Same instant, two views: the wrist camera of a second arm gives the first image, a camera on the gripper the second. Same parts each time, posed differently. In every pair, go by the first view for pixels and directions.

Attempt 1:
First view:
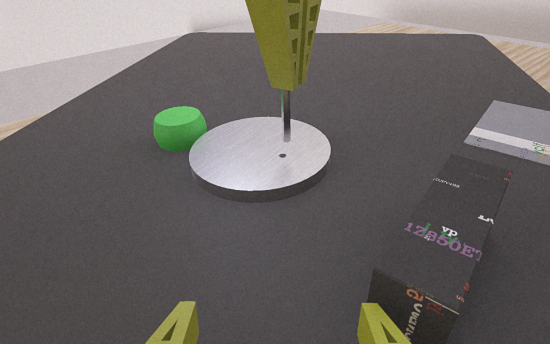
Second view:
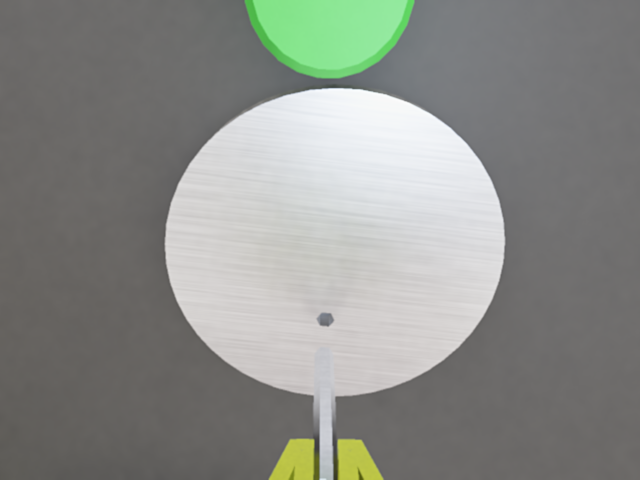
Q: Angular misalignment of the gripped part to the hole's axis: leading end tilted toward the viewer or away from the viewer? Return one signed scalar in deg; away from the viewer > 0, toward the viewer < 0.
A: 0
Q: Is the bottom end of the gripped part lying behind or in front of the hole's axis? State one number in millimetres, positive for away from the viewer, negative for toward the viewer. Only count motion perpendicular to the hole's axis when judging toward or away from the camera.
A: -2
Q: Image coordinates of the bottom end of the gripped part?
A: (286, 140)
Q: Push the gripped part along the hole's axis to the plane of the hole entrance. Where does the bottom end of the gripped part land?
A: (287, 157)
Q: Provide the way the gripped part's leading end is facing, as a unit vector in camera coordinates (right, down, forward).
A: [0.04, 0.82, 0.57]

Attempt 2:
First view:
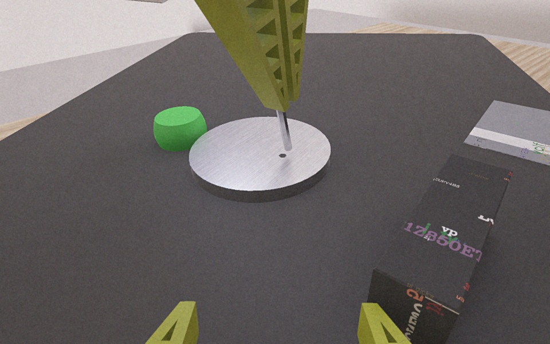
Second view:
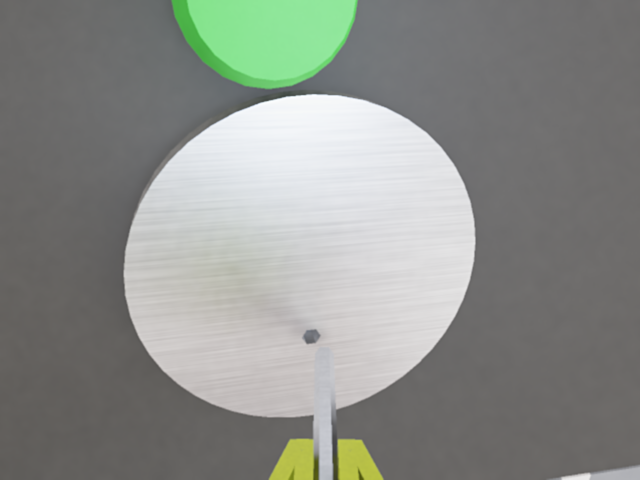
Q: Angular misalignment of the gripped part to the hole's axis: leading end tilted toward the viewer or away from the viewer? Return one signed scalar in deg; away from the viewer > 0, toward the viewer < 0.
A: 11
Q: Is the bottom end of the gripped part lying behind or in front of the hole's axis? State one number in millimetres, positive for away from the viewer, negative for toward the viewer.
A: 1
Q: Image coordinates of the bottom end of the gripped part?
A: (288, 148)
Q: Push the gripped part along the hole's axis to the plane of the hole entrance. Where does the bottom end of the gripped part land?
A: (288, 154)
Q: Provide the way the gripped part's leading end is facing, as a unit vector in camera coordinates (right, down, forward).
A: [0.18, 0.69, 0.70]

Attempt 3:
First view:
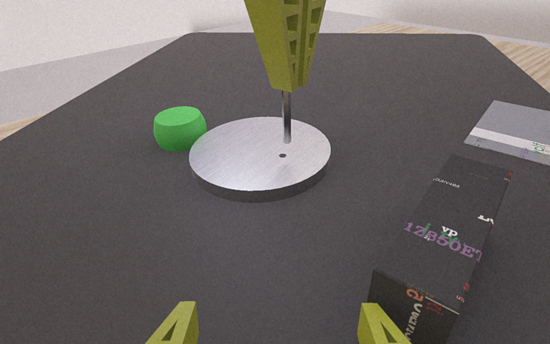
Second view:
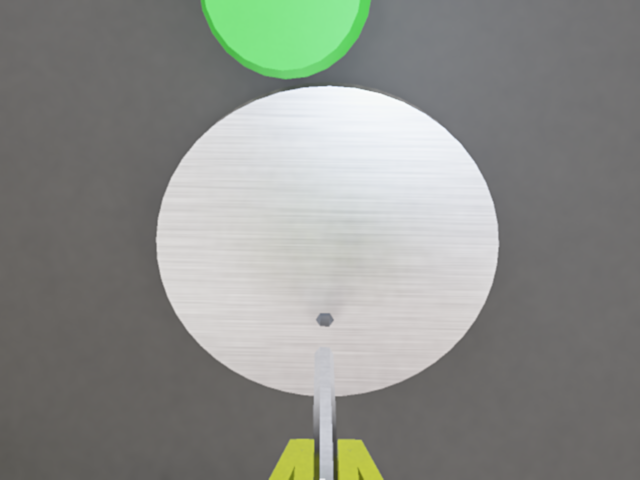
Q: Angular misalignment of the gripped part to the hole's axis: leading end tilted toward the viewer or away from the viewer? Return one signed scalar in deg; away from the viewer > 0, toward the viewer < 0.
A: -1
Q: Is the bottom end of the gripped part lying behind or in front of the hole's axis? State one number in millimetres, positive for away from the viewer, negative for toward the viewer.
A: -2
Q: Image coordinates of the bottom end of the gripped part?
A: (287, 142)
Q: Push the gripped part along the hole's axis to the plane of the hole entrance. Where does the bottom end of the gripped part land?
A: (287, 157)
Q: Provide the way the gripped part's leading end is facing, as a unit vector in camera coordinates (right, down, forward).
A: [0.03, 0.83, 0.56]
